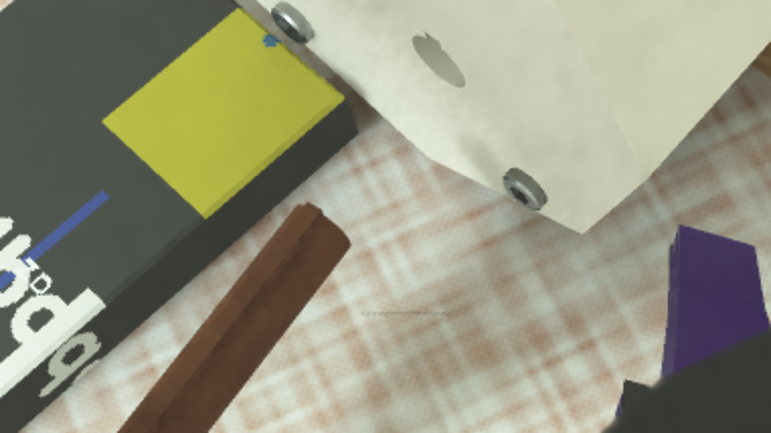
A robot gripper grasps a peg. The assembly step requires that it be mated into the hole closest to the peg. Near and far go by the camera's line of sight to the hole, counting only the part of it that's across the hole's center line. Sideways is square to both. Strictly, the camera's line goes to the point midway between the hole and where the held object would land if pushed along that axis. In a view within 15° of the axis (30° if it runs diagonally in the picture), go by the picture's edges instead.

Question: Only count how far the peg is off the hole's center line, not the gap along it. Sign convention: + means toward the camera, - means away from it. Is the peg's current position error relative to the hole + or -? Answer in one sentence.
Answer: The error is -.
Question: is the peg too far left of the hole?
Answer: no
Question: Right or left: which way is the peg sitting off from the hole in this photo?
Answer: right
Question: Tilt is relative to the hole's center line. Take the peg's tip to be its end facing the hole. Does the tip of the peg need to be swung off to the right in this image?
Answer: Yes.
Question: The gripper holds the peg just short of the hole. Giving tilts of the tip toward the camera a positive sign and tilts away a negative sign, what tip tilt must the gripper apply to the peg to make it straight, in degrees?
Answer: +5°
